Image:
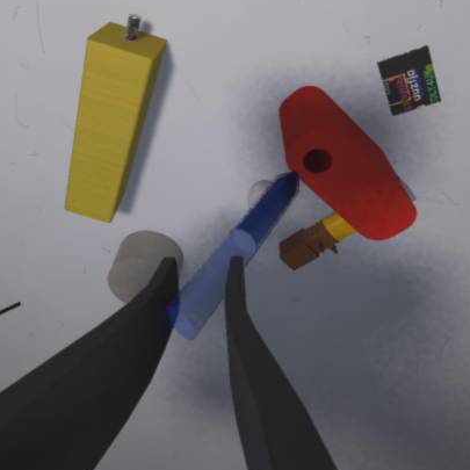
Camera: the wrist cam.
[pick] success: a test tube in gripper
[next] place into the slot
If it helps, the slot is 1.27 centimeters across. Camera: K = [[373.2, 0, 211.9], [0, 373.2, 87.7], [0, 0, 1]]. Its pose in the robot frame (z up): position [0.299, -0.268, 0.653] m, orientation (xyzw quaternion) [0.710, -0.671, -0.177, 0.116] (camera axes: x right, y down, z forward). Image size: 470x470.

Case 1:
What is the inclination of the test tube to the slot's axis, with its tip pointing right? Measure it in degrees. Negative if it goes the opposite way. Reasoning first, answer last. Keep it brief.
Tip at (296, 173)
50 mm back along its center line: (234, 252)
If it were straight, that would be at (314, 271)
The difference has a component of 75.5 px left
At about 3.1 px/mm, that's 75.5 / 3.1 = 24.4 mm
Its rear end leans asin(24.4 / 50) = 29° that way, so its tip points right
So: +29
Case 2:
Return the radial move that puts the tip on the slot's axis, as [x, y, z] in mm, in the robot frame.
[3.8, -9.2, 0.0]
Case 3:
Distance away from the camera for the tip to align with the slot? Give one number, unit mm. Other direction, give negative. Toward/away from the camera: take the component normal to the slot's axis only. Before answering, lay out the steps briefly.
Tip at (296, 173), slot at (317, 161)
Gap along the axis ≈ 4.8 mm
Pushed straight in, it lands at (295, 166)
Its miss has a component of 1.4 px away from the camera
Scale that way ≈ 1.9 px/mm
Offset = 1.4 / 1.9 = 0.7 mm
So: -0.7
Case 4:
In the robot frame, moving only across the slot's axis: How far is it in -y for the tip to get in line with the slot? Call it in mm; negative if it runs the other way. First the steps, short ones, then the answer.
Move right ≈ 9.9 mm, along [0.31, -0.95, 0.00]
Move away from the camera ≈ -0.7 mm, along [-0.95, -0.31, 0.00]
y: 9.9 × -0.95 + -0.7 × -0.31 = -9.2 mm
So: +9.2
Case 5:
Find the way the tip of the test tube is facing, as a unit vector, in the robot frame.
[0.06, -0.49, -0.87]
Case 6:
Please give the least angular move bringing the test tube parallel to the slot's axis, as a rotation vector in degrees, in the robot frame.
[30, 3, 0]
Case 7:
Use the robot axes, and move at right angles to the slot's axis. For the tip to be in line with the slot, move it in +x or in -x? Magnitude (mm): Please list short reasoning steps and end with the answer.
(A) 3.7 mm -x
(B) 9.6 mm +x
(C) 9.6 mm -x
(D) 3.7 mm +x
Move right ≈ 9.9 mm, along [0.31, -0.95, 0.00]
Move away from the camera ≈ -0.7 mm, along [-0.95, -0.31, 0.00]
x: 9.9 × 0.31 + -0.7 × -0.95 = 3.7 mm
So: D
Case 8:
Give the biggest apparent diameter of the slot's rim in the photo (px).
30
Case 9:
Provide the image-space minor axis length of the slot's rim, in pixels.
24
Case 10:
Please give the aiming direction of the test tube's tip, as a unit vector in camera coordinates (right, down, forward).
[0.58, -0.36, 0.73]
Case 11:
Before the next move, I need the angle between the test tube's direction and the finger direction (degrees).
37
